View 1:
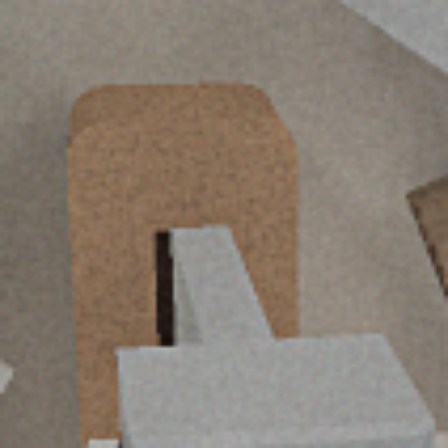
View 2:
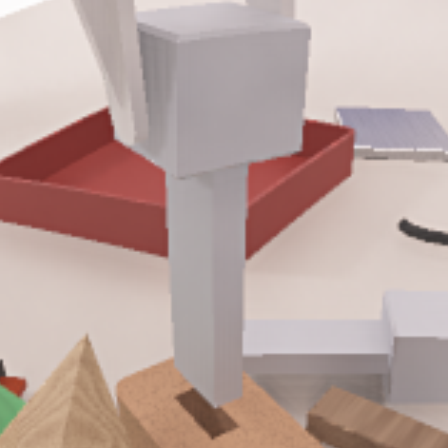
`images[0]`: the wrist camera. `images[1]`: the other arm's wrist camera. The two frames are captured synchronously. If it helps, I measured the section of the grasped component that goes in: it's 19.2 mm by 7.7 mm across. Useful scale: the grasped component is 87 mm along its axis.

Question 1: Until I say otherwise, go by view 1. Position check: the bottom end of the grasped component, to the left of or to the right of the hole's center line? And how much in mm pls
Right, 2.5 mm
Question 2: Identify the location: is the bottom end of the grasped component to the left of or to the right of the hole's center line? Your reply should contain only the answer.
Right
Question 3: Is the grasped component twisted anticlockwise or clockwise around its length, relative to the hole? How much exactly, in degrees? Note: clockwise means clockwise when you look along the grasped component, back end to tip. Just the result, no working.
Anticlockwise, 1°
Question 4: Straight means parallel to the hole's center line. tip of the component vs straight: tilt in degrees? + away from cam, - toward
-2°
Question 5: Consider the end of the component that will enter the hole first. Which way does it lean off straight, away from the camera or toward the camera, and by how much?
Toward the camera, 2°
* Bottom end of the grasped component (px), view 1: (202, 296)
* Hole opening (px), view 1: (184, 297)
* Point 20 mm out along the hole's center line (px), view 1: (191, 337)
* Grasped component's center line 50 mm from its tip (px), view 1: (241, 425)
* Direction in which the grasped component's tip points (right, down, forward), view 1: [-0.13, -0.41, 0.90]
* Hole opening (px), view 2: (205, 411)
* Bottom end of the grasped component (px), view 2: (207, 381)
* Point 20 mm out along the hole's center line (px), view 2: (200, 345)
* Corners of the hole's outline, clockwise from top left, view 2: (173, 396), (200, 385), (240, 426), (212, 439)
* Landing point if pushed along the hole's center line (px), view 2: (209, 403)
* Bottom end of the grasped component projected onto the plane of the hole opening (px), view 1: (199, 282)
